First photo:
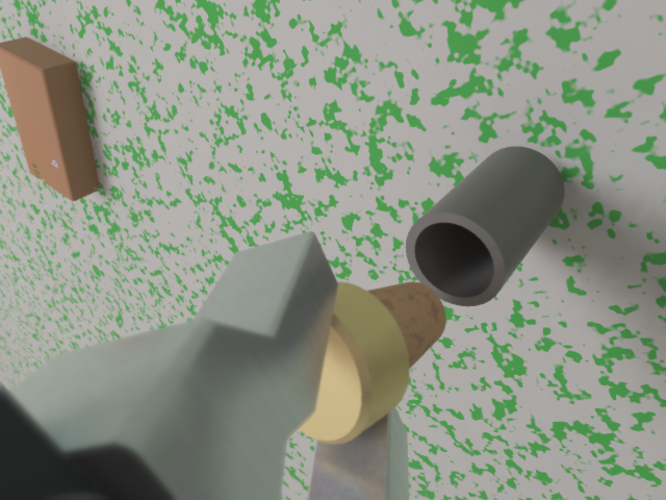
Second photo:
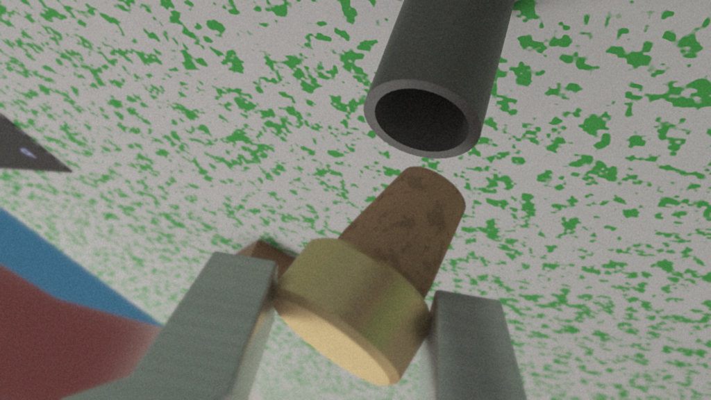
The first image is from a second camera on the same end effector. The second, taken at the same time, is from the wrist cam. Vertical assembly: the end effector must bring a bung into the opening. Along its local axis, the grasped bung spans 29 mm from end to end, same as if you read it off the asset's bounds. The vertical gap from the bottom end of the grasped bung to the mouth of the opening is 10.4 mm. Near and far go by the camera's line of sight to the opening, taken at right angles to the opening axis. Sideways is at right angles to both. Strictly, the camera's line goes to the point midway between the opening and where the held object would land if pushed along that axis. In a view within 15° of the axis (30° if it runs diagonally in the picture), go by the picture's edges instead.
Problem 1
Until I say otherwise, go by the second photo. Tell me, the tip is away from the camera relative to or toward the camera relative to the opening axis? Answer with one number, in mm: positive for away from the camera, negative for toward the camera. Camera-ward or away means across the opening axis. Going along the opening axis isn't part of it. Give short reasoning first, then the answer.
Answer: The second photo: tip at x=432, y=192, opening at x=420, y=122
The first photo: tip at x=417, y=313, opening at x=452, y=261
Let g be the gap along the axis, d the offset away from the second photo's camera, and s the offset to the right in the second photo
s ≈ 5.2 mm
In the second photo it looks 10.1 mm out along the axis: 0.8 g + 0.61 d - 0.02 s = 10.1
In the first photo it looks 1.6 mm across the axis (right is positive): -0.68 d + 0.73 s = 1.6
Solving: g = 10.3 mm, d = 3.2 mm
Final answer: 3.2

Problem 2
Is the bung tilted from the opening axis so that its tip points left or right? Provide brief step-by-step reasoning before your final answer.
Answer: Tip at x=432, y=192
20 mm back along its center line: x=365, y=290
If it were straight, that would be at x=400, y=306
The difference has a component of 38.0 px left
At about 6.89 px/mm, that's 38.0 / 6.89 = 5.5 mm
Its back end leans asin(5.5 / 20) = 16° that way, so its tip points right
Final answer: right

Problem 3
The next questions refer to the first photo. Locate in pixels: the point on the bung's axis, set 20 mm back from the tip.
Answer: x=347, y=351

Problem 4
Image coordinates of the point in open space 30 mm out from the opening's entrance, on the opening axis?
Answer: x=364, y=357

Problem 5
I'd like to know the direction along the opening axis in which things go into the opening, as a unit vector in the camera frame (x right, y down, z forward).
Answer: [0.58, -0.47, 0.66]

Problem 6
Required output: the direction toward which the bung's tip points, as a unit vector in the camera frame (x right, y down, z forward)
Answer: [0.65, -0.21, 0.73]

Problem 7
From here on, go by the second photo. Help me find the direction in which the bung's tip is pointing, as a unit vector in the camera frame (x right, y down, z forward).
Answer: [0.55, -0.73, 0.41]

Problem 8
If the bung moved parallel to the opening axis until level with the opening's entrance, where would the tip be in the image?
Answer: x=447, y=141

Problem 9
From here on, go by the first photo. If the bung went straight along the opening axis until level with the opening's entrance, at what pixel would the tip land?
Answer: x=443, y=283
